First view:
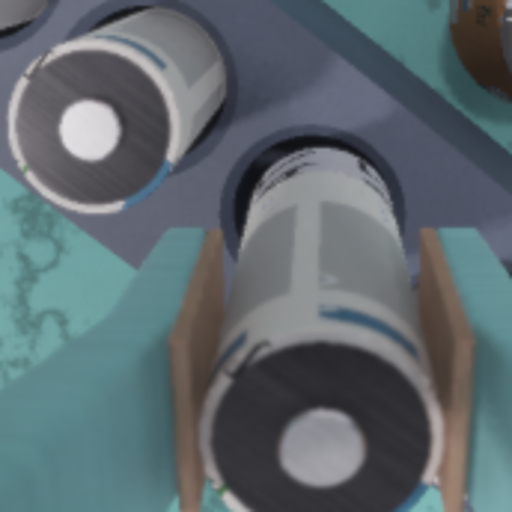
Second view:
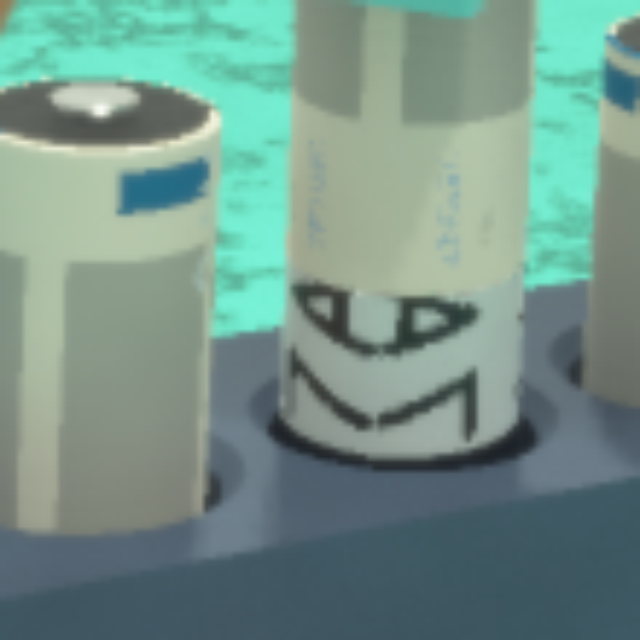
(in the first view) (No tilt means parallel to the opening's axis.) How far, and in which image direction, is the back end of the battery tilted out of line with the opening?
2° to the right

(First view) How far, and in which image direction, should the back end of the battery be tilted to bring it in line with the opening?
2° to the left

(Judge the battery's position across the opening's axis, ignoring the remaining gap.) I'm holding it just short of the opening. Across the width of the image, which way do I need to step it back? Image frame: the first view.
To the left.
